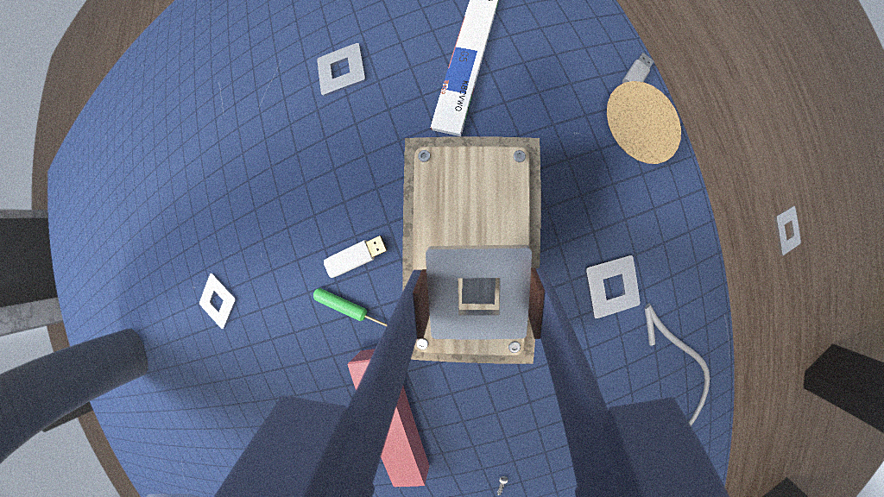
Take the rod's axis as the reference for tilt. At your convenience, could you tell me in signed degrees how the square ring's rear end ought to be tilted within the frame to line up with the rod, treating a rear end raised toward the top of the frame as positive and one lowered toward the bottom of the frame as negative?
+15.6°
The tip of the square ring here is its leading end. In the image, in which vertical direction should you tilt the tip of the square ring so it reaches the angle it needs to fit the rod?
Down
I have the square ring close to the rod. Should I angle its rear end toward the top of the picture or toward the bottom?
Top
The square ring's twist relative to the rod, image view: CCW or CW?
CCW
